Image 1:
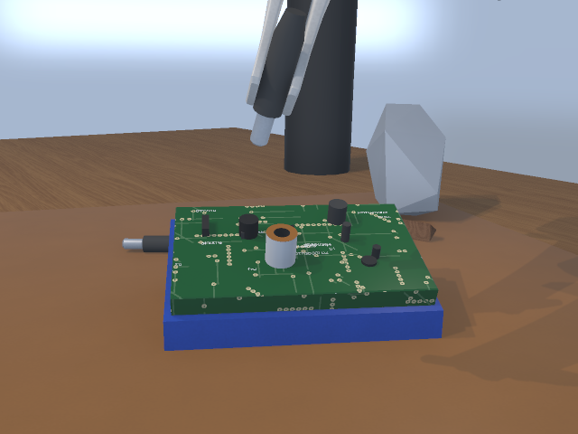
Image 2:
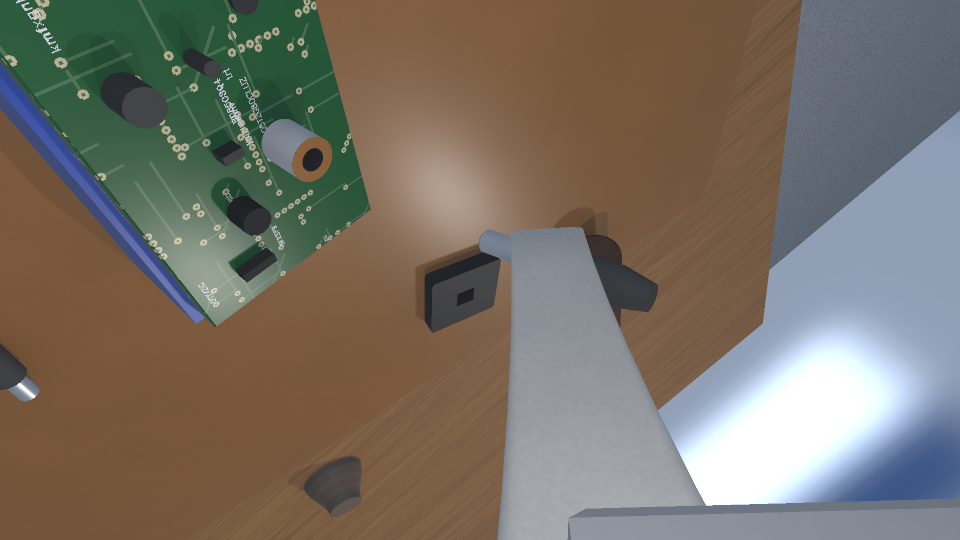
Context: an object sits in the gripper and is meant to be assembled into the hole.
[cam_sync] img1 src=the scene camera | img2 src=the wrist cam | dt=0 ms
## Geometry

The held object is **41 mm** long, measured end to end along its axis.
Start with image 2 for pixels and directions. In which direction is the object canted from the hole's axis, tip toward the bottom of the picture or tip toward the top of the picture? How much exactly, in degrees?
down, 9 degrees
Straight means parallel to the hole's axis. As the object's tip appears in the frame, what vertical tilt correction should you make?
Tip tilted up
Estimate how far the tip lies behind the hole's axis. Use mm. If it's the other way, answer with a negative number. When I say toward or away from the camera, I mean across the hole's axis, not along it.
16.3
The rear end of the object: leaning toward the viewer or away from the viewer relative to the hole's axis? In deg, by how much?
toward, 9 degrees
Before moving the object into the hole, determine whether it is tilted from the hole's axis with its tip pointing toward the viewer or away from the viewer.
away
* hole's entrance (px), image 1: [281, 232]
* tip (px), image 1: [258, 143]
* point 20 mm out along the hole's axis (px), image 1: [284, 184]
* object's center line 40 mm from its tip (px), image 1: [295, 14]
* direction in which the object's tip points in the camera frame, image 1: [-0.27, 0.80, 0.54]
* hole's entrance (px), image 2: [312, 159]
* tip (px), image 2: [483, 239]
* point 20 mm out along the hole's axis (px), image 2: [369, 195]
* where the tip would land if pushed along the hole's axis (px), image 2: [362, 167]
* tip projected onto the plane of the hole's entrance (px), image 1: [254, 254]
